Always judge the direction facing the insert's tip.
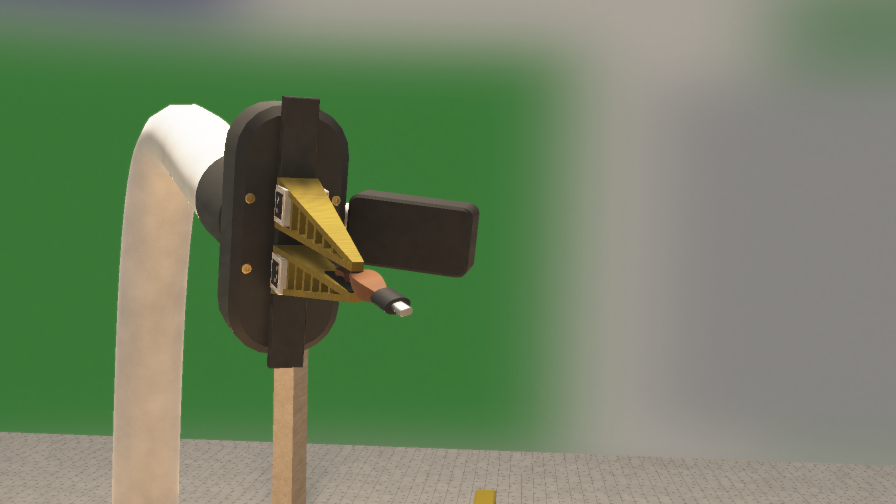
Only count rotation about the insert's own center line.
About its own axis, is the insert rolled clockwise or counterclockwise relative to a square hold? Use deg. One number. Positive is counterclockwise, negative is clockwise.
16.8
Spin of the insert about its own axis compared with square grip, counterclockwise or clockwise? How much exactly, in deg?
counterclockwise, 16.8°
